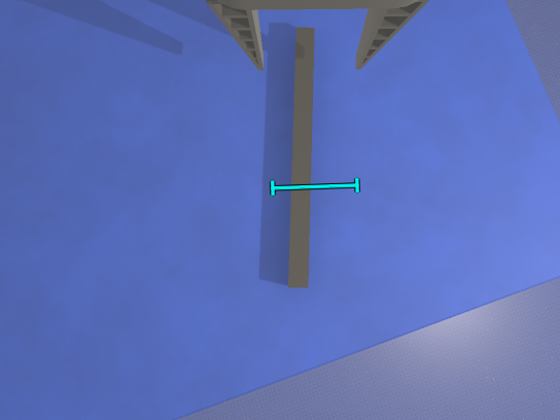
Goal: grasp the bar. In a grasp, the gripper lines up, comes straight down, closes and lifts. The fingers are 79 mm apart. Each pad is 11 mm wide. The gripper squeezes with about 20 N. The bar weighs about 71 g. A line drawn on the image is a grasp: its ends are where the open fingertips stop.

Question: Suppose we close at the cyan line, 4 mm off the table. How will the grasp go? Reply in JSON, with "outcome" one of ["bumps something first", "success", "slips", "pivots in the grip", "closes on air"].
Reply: {"outcome": "success"}
